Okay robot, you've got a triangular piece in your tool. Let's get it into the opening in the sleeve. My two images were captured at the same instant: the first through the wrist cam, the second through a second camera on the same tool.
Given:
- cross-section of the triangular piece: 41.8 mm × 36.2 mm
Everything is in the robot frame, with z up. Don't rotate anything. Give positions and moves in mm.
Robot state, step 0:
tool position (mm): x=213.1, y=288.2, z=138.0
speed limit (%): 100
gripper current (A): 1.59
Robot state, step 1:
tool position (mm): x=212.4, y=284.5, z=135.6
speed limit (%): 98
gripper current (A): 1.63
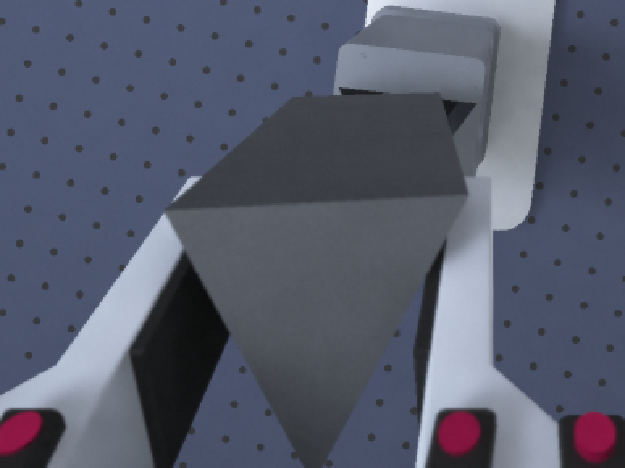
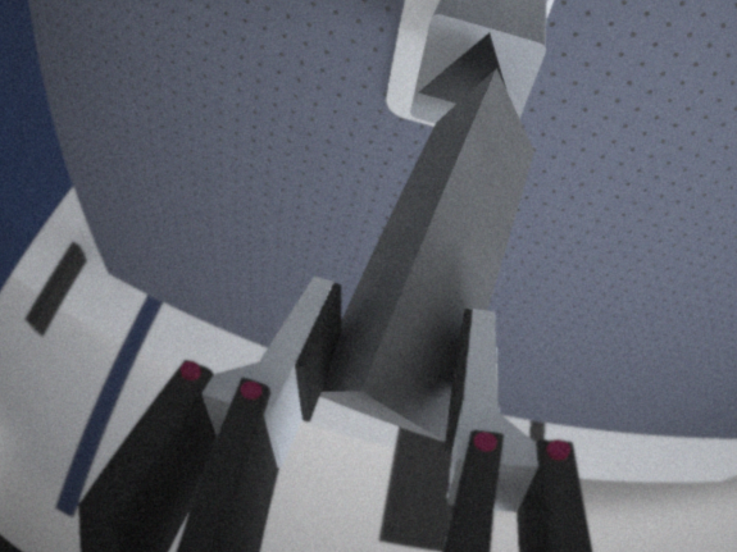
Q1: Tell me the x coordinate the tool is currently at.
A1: 212.4 mm
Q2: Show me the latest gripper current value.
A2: 1.63 A
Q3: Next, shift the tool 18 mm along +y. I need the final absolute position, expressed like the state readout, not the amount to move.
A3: x=212.4, y=302.5, z=135.6
